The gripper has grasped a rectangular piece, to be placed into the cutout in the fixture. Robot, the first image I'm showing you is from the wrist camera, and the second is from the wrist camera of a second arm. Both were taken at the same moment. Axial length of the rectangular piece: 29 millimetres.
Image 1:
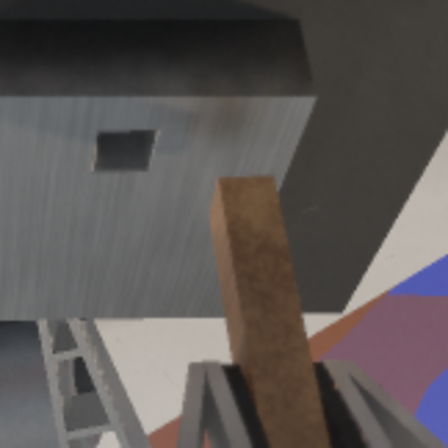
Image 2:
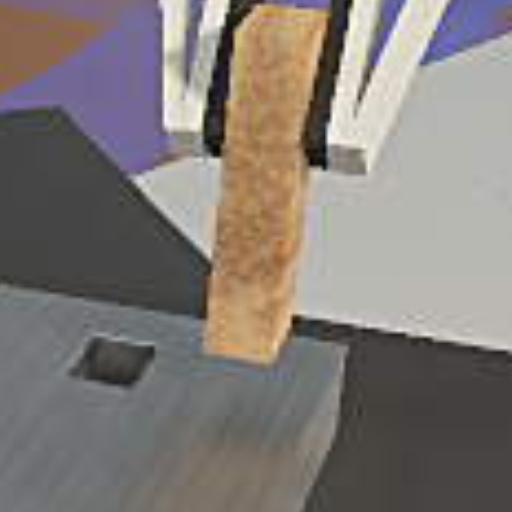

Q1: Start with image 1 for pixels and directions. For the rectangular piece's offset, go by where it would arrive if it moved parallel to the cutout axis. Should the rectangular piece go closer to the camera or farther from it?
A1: Closer
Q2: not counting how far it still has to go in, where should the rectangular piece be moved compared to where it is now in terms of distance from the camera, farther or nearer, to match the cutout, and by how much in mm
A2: nearer, 3 mm
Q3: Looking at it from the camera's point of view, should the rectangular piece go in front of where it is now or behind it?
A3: front
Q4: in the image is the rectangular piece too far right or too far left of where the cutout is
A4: too far right
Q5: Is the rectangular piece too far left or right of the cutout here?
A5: right
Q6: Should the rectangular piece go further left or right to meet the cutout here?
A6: left
